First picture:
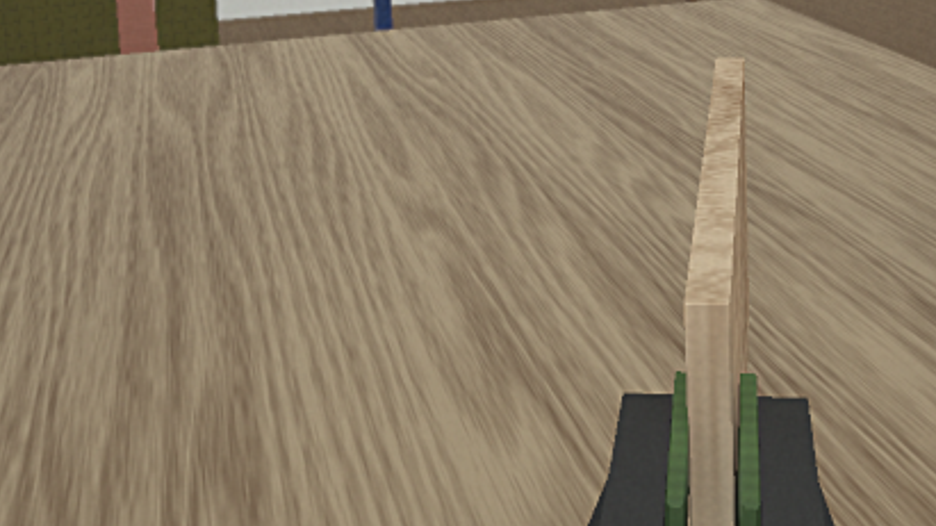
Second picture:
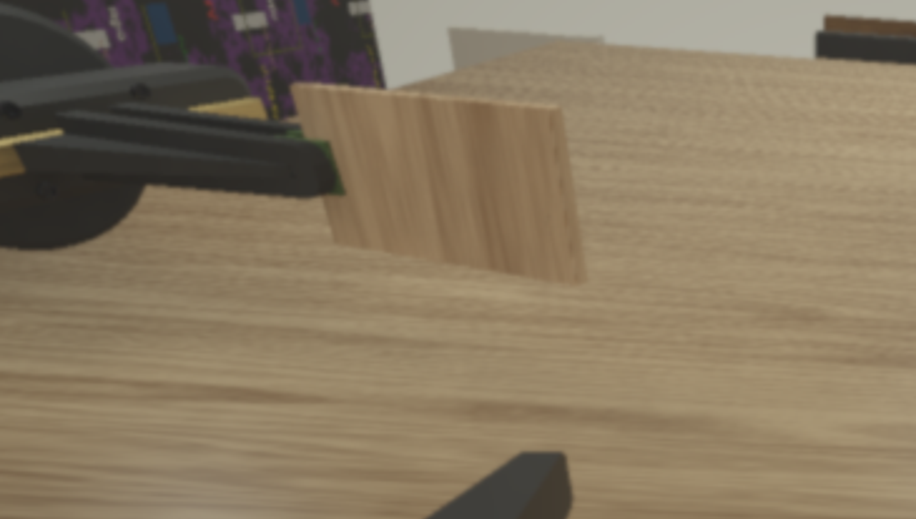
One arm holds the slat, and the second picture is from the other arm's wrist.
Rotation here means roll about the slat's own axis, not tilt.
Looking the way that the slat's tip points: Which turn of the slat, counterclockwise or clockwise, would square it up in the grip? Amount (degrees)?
clockwise, 3 degrees
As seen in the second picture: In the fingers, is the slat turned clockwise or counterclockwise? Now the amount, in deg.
clockwise, 3 degrees
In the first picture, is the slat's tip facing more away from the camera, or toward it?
away
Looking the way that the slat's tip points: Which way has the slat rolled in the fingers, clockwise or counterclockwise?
counterclockwise
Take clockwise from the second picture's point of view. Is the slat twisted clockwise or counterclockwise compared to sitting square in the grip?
clockwise
